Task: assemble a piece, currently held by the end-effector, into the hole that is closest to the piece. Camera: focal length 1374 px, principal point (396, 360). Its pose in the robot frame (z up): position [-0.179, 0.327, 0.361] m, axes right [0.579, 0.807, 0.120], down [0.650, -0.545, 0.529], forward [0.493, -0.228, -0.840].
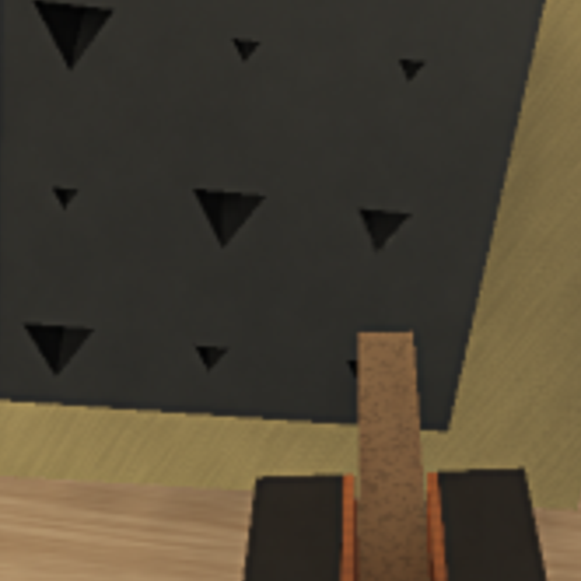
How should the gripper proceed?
Swing the piece's tail end 4.6° to the right and 5.6° away from the viewer, pivoting on its tip. Turn it 10.8° clockwise, as seen from its tail end. Move the piece 3.6 mm to the right and 5.0 mm away from the viewer. Then guide it straight in.

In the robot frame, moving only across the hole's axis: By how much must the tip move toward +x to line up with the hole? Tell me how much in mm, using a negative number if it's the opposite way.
+6.1

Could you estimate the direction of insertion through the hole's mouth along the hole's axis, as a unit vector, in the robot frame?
[0.00, 0.00, -1.00]

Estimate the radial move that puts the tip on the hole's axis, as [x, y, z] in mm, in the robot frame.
[6.1, 1.2, 0.0]

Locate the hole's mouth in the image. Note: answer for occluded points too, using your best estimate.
(382, 226)

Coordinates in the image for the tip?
(386, 344)

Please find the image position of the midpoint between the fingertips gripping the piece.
(393, 564)

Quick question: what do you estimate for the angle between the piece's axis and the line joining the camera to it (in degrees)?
27.0

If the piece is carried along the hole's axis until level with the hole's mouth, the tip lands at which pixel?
(355, 205)

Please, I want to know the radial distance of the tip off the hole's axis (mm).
6.2
